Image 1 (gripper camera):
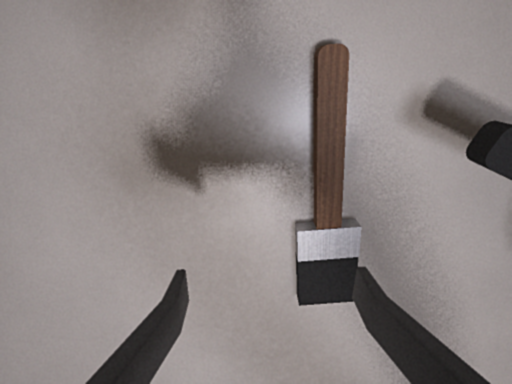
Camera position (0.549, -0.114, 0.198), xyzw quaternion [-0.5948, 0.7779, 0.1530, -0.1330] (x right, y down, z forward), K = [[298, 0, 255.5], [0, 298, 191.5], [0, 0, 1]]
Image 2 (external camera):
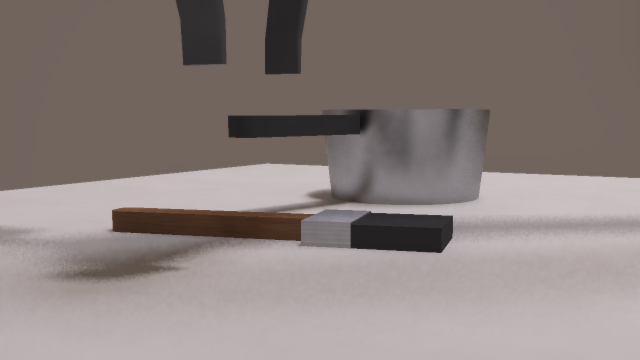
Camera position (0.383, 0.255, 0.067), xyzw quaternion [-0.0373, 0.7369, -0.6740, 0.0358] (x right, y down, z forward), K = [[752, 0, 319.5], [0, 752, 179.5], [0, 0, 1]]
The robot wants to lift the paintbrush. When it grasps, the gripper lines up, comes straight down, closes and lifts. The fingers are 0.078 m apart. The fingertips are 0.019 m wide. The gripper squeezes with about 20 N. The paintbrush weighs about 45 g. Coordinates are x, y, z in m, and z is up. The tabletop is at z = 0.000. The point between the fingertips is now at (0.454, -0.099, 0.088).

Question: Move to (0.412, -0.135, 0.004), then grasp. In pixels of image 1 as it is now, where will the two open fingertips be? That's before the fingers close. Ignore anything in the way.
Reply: (271, 243) and (372, 241)

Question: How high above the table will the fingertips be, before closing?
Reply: 0.004 m

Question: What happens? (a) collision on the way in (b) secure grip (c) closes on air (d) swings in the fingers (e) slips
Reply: b
